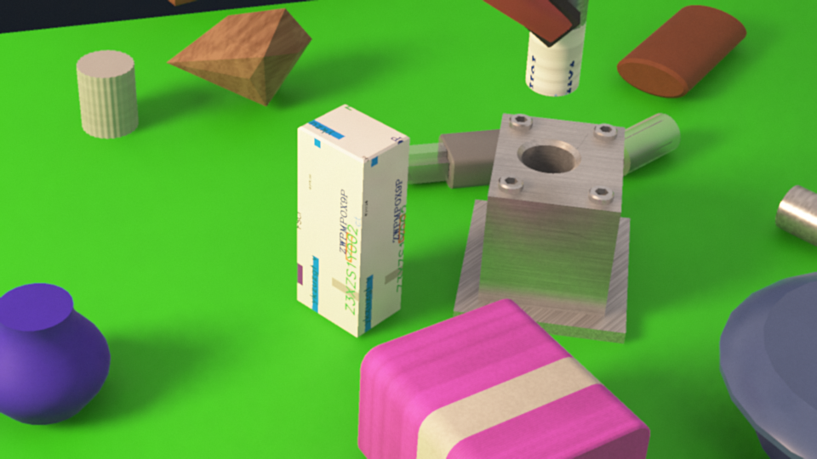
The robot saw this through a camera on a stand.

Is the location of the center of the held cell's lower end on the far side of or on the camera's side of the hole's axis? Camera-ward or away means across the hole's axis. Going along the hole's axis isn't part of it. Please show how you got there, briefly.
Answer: Leading end at (552, 82), hole at (549, 155)
Gap along the axis ≈ 20.5 mm
Pushed straight in, it lands at (544, 146)
Its miss has a component of 8.8 px away from the camera
Scale that way ≈ 1.92 px/mm
Offset = 8.8 / 1.92 = 4.6 mm
=> far side
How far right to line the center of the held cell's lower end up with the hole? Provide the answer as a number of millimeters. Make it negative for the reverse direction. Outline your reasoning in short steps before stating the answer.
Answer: Leading end at (552, 82), hole at (549, 155)
Gap along the axis ≈ 20.5 mm
Pushed straight in, it lands at (544, 146)
Its miss has a component of 5.8 px left
Scale that way ≈ 3.64 px/mm
Offset = 5.8 / 3.64 = 1.6 mm
=> +1.6
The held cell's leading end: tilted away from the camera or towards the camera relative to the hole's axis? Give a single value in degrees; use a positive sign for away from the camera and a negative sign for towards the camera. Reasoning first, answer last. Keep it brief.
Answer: If it were straight, the held cell would be seen about 61° from end-on
It's seen about 56° from end-on
Its top leans 61 - 56 = 5° towards the camera, so its leading end points away from the camera
=> +5
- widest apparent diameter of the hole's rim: 55 px
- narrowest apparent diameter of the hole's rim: 29 px
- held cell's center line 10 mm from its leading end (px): (555, 50)
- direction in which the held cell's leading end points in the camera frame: [-0.02, 0.76, 0.65]
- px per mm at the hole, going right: 3.7
